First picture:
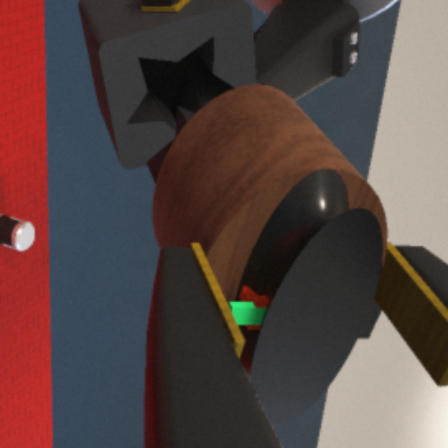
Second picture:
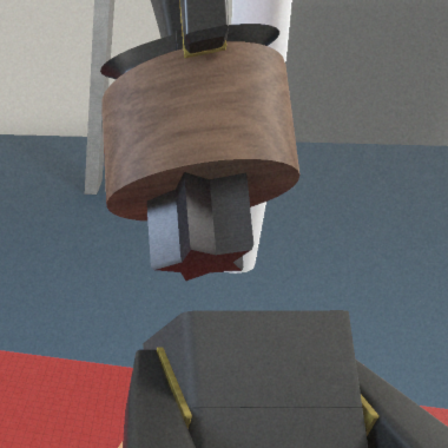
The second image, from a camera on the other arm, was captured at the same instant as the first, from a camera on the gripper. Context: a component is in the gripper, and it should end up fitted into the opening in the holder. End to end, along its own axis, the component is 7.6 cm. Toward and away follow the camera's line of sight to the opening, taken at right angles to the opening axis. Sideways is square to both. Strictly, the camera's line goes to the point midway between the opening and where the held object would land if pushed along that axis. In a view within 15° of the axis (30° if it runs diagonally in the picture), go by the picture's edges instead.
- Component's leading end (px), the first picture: (202, 145)
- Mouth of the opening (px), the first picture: (181, 92)
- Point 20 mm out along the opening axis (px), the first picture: (199, 122)
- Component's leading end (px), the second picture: (204, 265)
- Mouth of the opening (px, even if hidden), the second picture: (233, 330)
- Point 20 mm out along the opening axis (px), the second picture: (227, 267)
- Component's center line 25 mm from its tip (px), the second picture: (197, 191)
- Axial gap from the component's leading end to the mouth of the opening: 20.9 mm
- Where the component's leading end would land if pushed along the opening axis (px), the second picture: (209, 330)
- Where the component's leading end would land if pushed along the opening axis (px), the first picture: (182, 112)

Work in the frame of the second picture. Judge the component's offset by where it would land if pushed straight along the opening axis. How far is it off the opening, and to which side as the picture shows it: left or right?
6.5 mm to the left

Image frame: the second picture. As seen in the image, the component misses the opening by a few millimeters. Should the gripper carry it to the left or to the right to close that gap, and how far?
To the right, 6.5 mm

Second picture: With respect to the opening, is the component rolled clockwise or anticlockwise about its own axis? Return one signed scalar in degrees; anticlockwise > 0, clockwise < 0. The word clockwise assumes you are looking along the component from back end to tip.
-16
